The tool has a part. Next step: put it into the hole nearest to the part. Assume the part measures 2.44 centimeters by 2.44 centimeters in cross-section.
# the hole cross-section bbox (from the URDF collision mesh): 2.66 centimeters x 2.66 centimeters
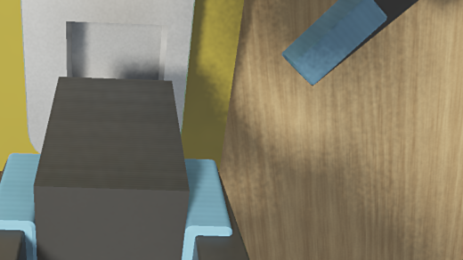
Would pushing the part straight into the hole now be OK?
Yes. It's lined up and straight, so guide it straight in.
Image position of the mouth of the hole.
[115, 70]
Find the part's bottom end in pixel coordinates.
[113, 128]
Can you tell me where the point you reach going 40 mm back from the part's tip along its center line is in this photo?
[110, 241]
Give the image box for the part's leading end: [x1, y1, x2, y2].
[58, 76, 172, 175]
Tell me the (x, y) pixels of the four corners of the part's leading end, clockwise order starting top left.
[58, 76], [172, 80], [163, 175], [60, 172]
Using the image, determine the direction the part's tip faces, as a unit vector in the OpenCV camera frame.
[-0.01, -0.53, 0.85]
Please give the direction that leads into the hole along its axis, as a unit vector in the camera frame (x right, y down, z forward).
[-0.01, -0.53, 0.85]
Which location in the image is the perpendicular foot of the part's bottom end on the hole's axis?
[113, 128]
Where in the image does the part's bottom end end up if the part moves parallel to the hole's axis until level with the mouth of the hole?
[115, 70]
